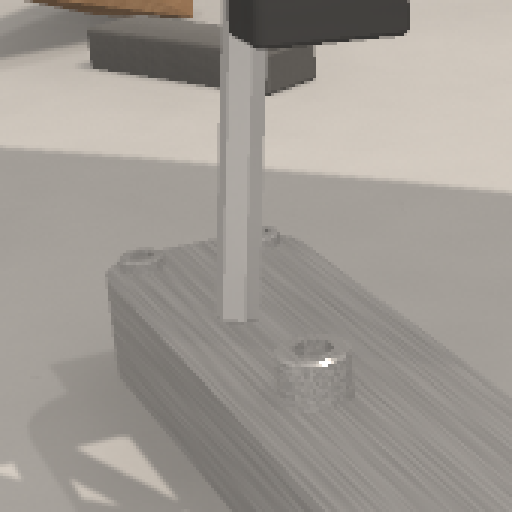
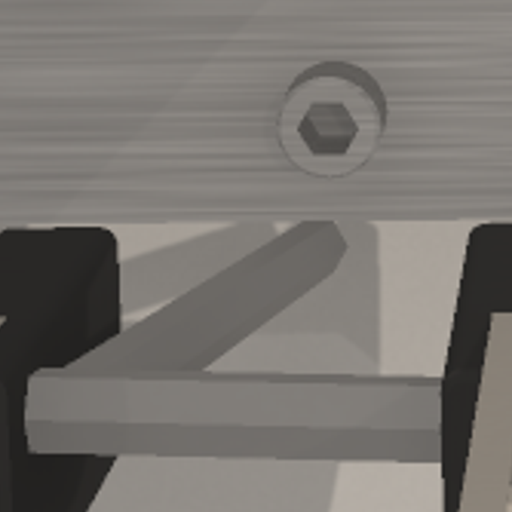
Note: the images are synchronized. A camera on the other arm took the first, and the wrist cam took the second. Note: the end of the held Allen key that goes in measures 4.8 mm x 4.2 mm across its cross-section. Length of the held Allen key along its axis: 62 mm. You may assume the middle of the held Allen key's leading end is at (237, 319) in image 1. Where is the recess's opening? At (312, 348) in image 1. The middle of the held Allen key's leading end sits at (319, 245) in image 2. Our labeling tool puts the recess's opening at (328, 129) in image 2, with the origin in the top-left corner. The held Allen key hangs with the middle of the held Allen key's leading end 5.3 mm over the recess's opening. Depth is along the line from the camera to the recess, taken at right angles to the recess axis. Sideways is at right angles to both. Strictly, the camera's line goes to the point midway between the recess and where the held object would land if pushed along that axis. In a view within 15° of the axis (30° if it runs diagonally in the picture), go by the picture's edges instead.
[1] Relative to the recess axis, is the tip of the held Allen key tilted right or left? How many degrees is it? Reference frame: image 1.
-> 6 deg left
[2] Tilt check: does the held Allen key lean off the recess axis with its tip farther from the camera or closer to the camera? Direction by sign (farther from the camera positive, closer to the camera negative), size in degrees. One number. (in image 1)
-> -9
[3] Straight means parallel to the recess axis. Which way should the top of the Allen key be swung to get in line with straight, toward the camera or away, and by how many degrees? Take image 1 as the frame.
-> Toward the camera, 9°
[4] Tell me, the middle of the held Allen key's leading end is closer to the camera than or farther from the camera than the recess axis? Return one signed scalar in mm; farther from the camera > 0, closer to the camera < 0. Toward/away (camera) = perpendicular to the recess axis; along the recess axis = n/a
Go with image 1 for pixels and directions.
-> -2.5
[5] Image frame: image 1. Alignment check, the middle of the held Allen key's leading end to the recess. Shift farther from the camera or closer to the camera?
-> Farther
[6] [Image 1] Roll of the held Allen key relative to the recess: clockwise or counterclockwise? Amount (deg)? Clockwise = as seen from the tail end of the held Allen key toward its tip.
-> 0 deg
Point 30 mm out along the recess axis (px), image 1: (292, 89)
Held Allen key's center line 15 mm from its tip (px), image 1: (240, 183)
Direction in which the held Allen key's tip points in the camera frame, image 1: [-0.06, 0.98, 0.19]
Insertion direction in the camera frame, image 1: [0.02, 0.93, 0.36]
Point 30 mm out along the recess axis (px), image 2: (281, 240)
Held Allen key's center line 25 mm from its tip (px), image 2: (239, 300)
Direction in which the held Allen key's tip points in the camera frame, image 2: [0.10, -0.02, 0.99]
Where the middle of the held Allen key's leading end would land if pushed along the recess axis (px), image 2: (327, 225)
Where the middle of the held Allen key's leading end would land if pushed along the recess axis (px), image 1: (241, 364)
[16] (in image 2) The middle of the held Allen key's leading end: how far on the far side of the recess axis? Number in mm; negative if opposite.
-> 7.9
